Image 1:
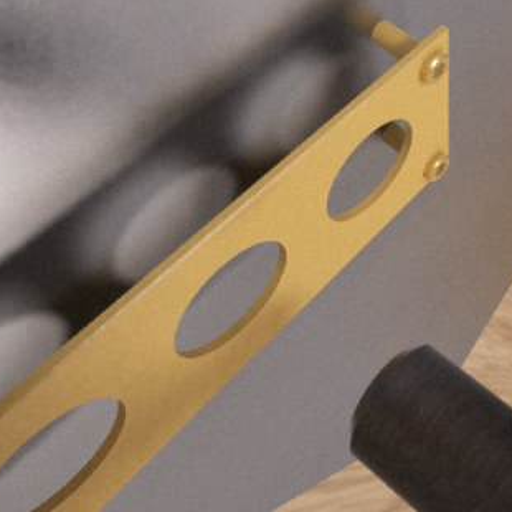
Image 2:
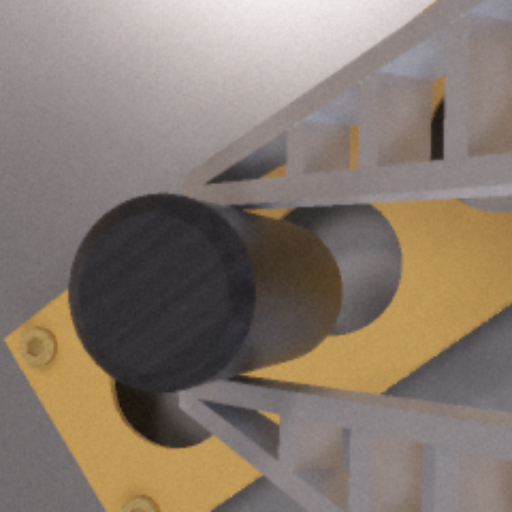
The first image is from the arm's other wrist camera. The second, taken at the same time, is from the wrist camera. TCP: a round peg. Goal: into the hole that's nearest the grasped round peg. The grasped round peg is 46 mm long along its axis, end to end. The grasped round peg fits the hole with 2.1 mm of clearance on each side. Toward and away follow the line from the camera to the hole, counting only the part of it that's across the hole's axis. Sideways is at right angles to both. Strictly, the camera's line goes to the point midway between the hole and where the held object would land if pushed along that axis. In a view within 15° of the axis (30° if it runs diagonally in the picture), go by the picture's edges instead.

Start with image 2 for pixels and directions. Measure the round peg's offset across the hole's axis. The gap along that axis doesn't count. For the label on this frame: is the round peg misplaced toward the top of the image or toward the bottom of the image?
Bottom
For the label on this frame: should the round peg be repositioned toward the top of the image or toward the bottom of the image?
Top
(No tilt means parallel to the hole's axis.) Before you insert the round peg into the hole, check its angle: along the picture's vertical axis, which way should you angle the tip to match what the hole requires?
Down
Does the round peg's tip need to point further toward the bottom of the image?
Yes
